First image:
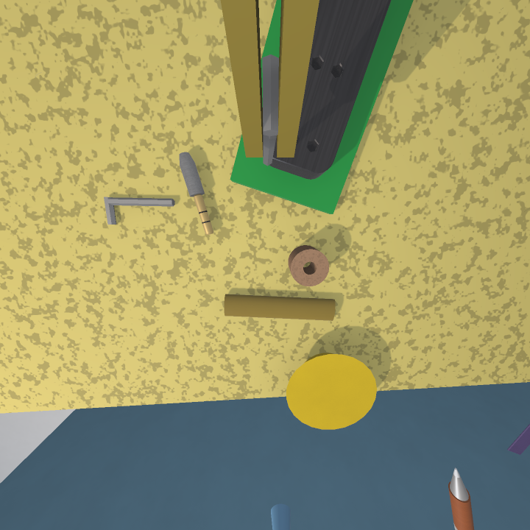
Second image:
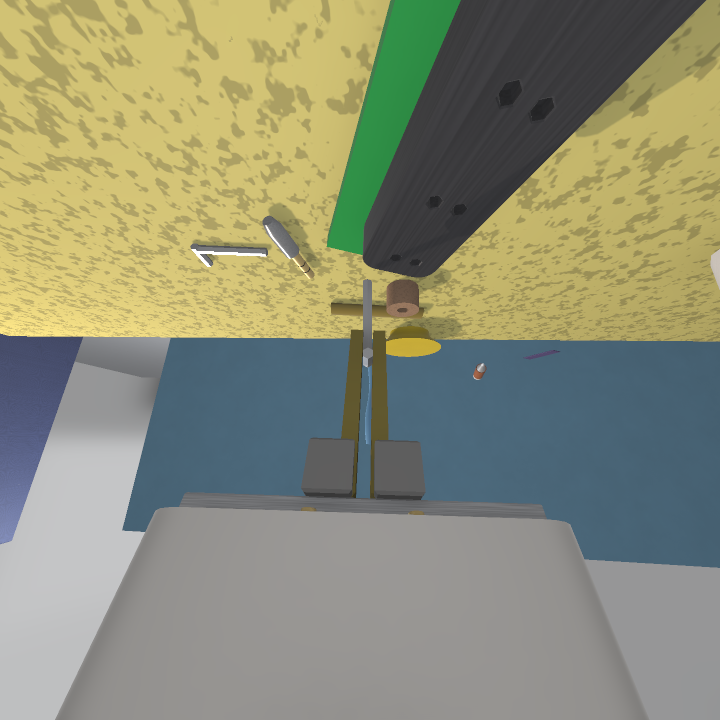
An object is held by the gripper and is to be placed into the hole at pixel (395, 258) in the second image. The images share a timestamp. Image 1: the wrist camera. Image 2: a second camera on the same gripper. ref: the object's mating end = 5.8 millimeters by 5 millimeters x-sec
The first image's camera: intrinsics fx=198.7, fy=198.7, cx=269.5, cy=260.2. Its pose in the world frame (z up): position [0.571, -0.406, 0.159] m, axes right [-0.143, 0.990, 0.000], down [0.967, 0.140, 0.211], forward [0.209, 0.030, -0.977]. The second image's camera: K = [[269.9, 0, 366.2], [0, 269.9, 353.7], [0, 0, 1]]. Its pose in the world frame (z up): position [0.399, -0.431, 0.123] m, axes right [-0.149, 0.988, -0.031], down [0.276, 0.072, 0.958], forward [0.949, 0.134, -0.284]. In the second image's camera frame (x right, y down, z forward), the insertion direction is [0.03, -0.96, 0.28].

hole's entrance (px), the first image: (293, 138)
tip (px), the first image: (267, 160)
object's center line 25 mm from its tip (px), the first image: (268, 146)
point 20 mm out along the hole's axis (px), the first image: (298, 123)
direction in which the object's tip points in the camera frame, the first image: [-0.03, -0.24, 0.97]
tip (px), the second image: (367, 281)
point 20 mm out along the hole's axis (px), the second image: (395, 290)
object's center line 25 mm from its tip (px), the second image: (367, 320)
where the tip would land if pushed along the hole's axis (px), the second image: (367, 271)
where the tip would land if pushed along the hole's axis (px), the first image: (267, 163)
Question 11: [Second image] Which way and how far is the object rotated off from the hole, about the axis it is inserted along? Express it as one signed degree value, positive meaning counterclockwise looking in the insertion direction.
+18°
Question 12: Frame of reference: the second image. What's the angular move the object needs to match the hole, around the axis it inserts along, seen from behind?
18 degrees clockwise
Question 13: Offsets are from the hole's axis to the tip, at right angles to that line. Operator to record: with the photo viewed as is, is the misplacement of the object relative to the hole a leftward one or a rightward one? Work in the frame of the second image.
Leftward
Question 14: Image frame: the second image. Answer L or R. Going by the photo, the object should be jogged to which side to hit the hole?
R
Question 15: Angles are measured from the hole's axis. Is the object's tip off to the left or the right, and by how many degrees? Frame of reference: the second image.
The left, 2°
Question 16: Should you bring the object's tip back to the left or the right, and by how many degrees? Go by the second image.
The right, 2°
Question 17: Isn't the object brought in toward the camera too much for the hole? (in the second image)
No
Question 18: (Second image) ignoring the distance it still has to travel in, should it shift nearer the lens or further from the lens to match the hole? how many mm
nearer the lens, 13 mm
